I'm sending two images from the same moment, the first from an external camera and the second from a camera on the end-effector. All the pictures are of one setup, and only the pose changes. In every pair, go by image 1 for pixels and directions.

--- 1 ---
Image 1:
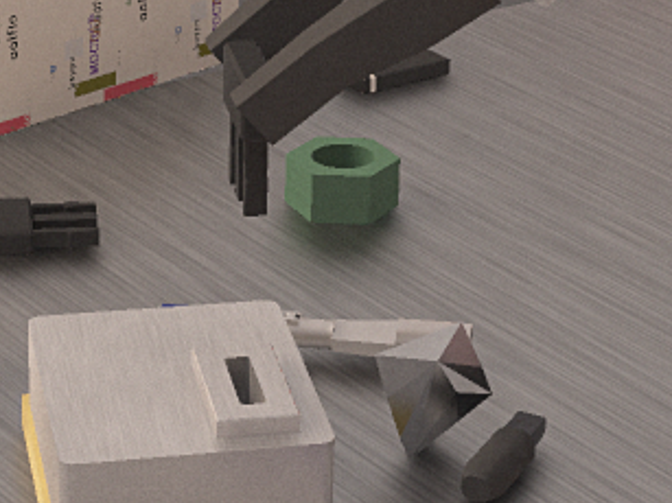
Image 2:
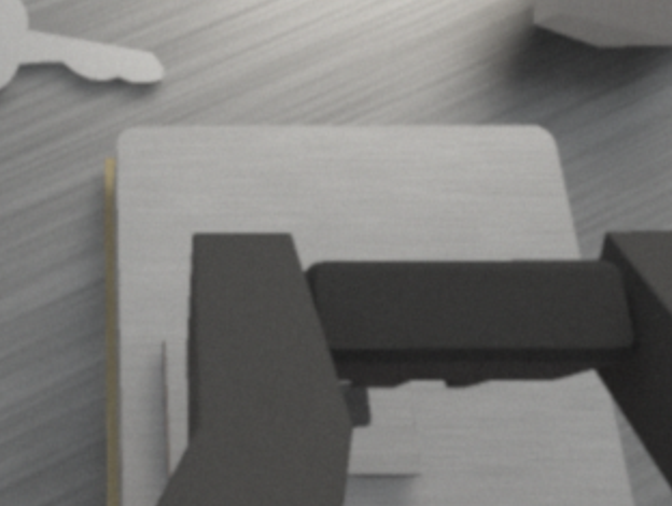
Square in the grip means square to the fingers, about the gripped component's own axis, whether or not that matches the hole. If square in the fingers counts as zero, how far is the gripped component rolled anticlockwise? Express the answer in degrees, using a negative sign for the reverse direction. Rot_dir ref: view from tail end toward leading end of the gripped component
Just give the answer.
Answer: 0

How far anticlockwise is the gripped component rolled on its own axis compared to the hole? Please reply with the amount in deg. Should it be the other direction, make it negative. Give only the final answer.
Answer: 0

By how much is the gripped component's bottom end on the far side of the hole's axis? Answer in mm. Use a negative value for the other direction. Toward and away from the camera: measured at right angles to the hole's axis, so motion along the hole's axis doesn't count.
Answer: 0.0
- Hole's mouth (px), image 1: (244, 380)
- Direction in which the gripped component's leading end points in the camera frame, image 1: [-0.04, 0.93, 0.36]
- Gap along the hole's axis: 49.6 mm

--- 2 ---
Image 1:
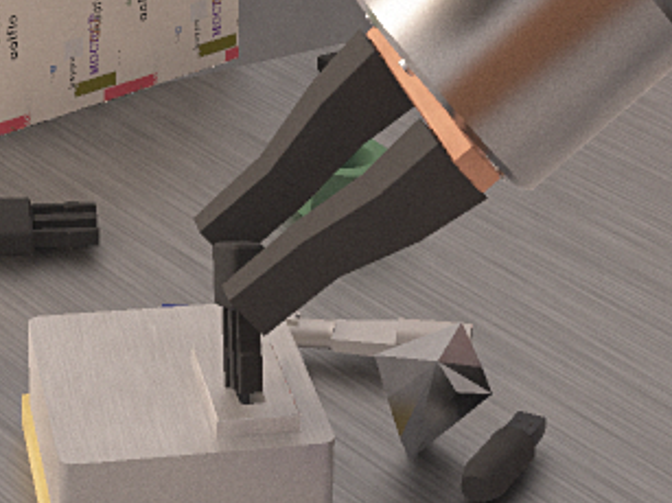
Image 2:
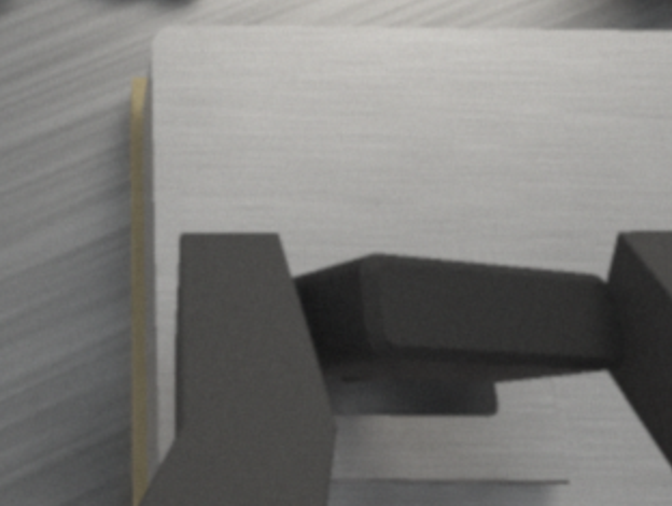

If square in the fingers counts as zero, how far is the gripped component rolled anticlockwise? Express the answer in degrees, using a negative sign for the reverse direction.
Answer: 0

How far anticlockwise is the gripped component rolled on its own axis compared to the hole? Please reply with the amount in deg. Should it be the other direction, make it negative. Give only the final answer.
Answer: 1

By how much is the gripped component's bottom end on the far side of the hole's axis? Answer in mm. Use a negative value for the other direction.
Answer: -13.8
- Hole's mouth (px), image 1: (244, 380)
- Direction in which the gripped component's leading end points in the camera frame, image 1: [0.04, 1.00, -0.03]
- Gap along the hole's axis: 4.5 mm

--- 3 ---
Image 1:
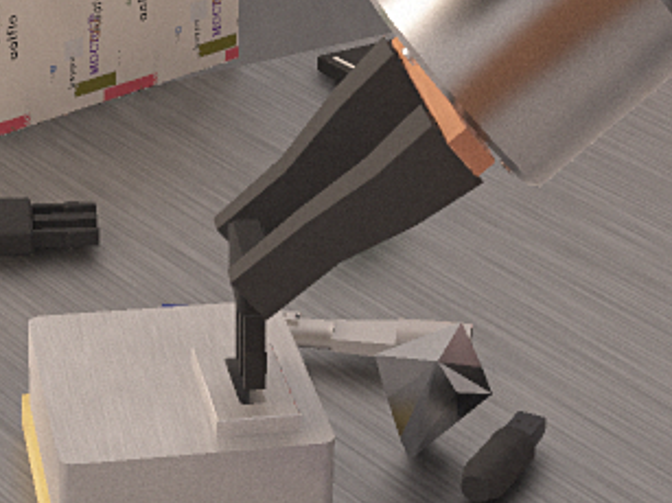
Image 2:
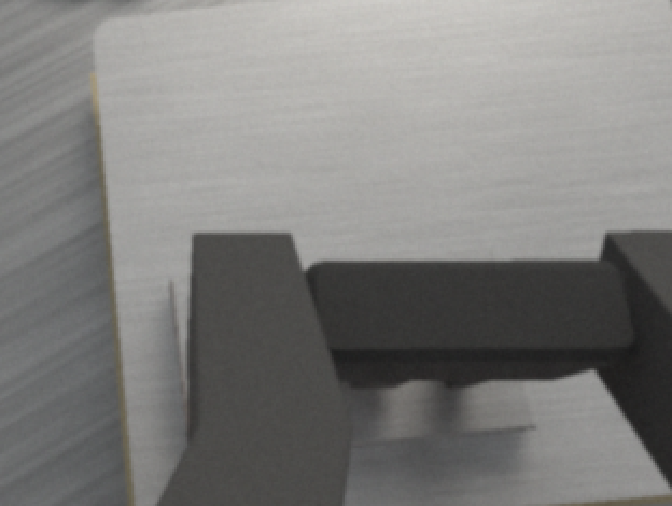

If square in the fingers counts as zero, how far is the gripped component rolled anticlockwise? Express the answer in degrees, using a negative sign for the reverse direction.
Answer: 0

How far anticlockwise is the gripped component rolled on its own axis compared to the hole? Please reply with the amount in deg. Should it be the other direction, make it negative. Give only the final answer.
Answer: -4

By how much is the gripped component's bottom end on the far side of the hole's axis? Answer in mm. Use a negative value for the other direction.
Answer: 2.3
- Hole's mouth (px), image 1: (244, 380)
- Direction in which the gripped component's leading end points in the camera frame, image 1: [-0.02, 0.96, 0.28]
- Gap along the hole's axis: 1.0 mm

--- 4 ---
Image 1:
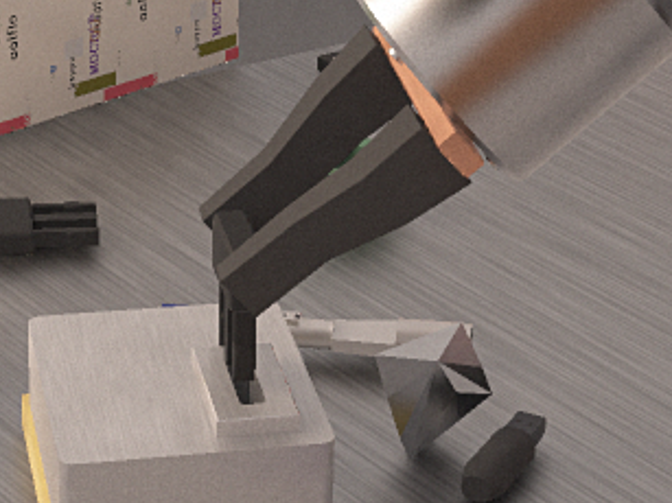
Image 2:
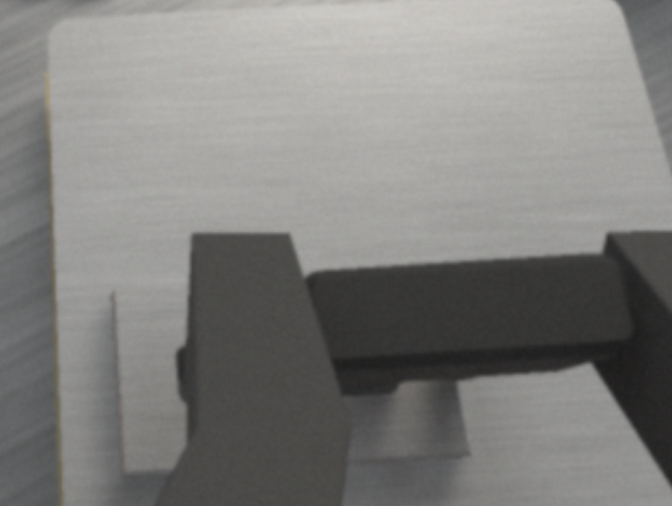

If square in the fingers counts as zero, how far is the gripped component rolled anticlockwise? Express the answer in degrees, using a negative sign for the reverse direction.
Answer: 3

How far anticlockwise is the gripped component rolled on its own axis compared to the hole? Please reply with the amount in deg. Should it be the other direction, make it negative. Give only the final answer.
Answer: 1

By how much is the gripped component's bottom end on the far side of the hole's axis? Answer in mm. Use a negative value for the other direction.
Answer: 9.9
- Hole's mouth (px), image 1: (244, 380)
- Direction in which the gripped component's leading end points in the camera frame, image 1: [-0.04, 0.93, 0.36]
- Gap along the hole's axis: 0.2 mm
